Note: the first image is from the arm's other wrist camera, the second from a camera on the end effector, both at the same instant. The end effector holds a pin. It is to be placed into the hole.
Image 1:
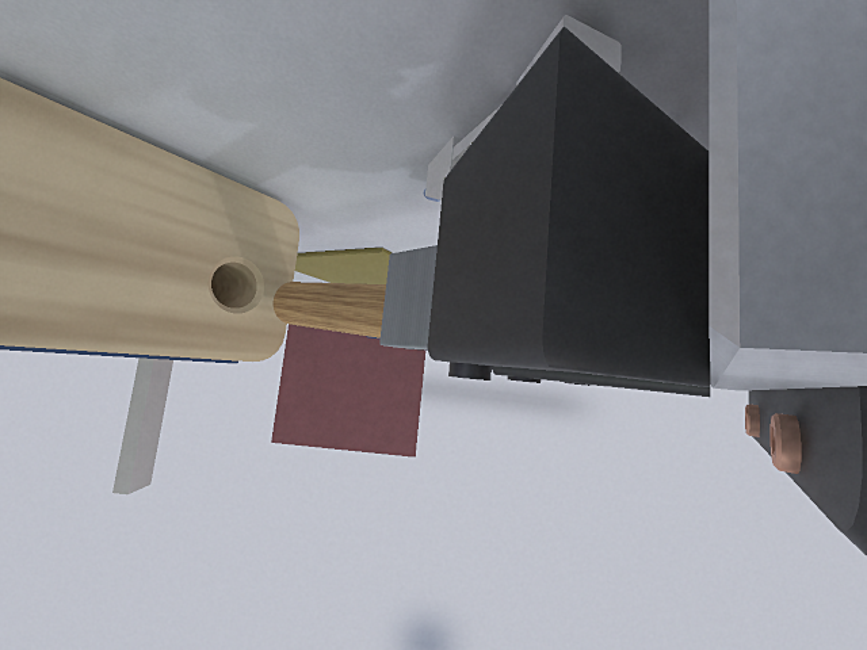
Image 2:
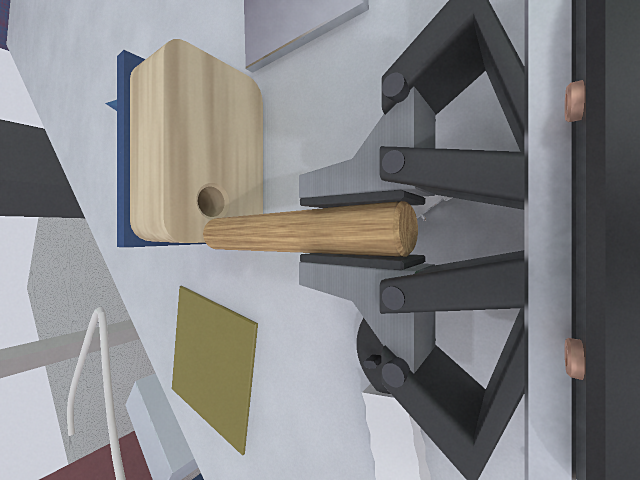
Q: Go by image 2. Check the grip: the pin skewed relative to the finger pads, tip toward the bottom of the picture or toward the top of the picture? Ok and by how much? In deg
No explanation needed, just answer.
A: 1° down
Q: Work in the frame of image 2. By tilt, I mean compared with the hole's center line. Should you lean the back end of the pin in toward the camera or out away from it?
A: away
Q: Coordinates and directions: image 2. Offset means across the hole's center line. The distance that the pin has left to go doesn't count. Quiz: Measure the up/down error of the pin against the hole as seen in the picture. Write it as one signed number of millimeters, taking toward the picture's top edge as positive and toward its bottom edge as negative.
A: -13 mm
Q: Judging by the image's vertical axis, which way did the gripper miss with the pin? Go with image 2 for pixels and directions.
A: Down
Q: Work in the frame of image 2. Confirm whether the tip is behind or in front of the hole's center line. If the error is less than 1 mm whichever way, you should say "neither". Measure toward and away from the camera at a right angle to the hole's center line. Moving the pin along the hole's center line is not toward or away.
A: in front
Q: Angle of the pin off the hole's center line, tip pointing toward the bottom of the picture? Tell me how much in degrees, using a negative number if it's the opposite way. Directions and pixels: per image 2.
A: 2
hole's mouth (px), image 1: (237, 285)
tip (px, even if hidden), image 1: (291, 302)
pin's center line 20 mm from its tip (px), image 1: (334, 306)
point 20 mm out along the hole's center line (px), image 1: (279, 281)
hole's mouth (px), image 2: (213, 201)
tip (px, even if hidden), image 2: (216, 233)
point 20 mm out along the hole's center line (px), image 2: (245, 198)
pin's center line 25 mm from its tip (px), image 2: (255, 232)
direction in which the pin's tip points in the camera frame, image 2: [-0.76, 0.02, 0.65]
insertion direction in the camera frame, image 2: [-0.80, 0.00, 0.60]
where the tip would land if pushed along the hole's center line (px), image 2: (208, 233)
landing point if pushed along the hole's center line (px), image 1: (279, 303)
